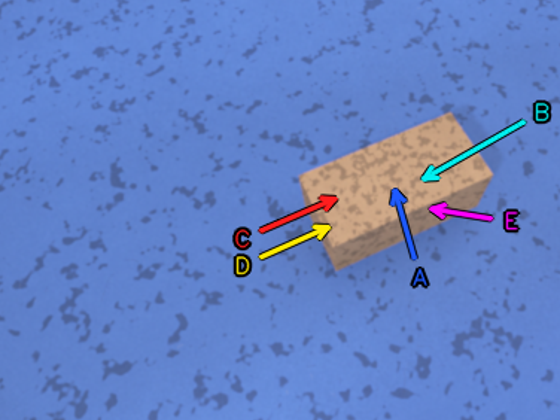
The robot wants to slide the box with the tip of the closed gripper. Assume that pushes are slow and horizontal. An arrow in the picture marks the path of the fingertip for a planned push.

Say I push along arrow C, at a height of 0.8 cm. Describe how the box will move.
It slides, and turns clockwise by about 10° (seen from above).
